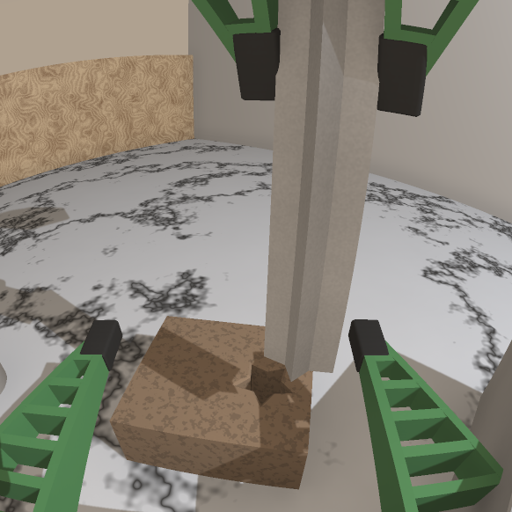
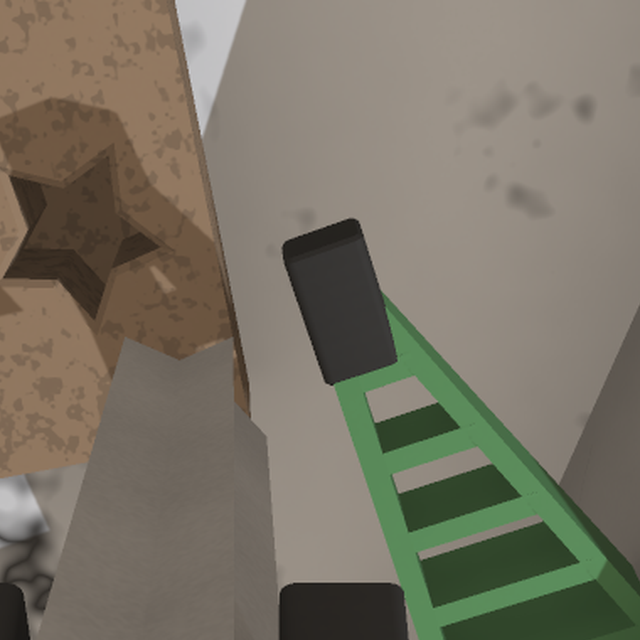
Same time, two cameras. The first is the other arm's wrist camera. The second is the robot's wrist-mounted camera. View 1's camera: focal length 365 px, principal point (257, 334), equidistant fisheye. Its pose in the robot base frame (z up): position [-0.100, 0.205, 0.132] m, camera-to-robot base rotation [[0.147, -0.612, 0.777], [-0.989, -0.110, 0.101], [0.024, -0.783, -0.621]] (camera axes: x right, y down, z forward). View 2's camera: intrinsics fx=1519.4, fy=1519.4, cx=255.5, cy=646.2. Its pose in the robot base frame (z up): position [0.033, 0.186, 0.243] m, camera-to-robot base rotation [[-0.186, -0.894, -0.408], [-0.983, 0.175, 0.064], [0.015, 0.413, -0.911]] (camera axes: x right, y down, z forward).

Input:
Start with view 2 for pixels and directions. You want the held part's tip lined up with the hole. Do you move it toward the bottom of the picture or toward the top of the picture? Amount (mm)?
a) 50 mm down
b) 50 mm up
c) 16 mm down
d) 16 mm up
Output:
d

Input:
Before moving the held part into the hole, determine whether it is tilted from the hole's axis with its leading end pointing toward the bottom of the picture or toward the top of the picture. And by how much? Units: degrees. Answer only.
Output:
0°

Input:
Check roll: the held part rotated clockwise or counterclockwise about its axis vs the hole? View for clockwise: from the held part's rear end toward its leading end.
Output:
clockwise

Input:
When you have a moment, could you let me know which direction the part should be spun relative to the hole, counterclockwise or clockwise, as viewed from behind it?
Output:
Counterclockwise

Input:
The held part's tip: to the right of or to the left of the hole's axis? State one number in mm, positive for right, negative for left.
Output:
15

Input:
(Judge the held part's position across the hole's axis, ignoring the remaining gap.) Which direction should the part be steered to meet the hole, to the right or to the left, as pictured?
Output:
It should be steered to the left.

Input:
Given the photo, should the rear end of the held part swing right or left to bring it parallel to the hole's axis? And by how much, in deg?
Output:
0°
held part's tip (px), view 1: (300, 357)
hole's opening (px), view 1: (265, 381)
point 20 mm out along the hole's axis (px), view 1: (267, 342)
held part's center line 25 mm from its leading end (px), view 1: (309, 286)
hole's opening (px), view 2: (74, 237)
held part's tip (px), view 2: (180, 409)
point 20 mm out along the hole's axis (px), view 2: (59, 264)
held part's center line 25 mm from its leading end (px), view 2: (173, 470)
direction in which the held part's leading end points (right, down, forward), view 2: [-0.01, -0.41, 0.91]
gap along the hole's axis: 31 mm
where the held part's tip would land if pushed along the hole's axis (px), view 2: (187, 350)
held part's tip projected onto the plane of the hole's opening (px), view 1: (291, 420)
